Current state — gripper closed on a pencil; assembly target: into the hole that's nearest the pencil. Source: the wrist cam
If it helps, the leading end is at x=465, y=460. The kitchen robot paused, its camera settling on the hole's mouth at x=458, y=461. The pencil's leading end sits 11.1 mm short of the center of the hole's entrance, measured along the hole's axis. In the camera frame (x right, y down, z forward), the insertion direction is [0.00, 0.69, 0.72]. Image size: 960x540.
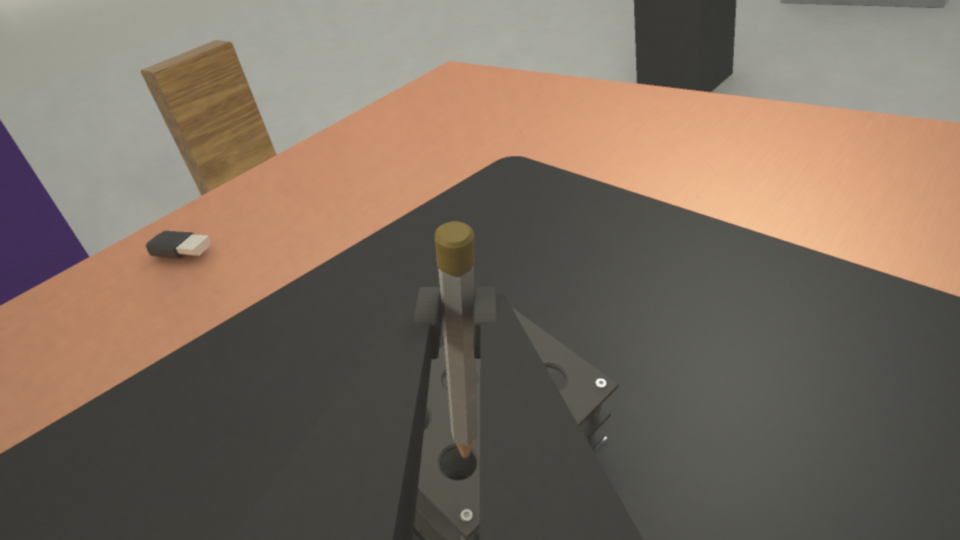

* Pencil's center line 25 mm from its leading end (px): x=463, y=424
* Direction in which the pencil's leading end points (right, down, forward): [0.01, 0.70, 0.72]
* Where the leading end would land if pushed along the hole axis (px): x=466, y=474
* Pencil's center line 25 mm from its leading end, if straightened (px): x=464, y=425
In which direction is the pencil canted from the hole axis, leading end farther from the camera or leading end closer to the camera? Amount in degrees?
0°
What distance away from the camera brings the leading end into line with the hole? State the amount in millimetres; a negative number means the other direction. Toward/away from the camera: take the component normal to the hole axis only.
5.3
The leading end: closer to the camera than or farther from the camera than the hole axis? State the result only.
Closer
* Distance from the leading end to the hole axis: 6.0 mm
